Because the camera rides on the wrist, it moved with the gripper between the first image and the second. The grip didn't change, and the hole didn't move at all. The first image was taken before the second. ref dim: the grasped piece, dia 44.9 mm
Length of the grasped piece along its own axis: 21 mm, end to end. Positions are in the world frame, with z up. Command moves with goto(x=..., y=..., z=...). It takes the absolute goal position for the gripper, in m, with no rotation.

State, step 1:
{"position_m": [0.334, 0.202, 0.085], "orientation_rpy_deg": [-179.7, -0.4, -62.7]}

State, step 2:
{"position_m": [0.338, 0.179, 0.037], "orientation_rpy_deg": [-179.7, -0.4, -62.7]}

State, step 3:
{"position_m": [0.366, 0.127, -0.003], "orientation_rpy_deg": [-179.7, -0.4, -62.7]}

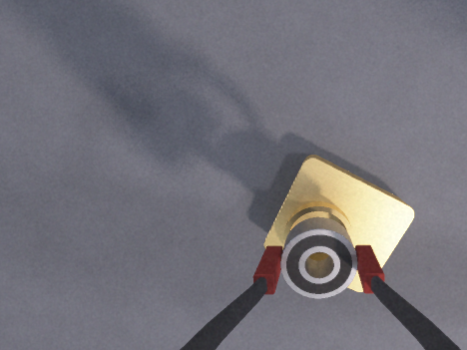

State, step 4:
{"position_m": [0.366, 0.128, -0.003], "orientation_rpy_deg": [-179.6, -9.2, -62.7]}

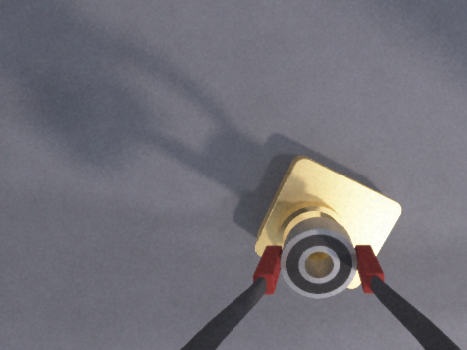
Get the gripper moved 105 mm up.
goto(x=0.366, y=0.128, z=0.102)
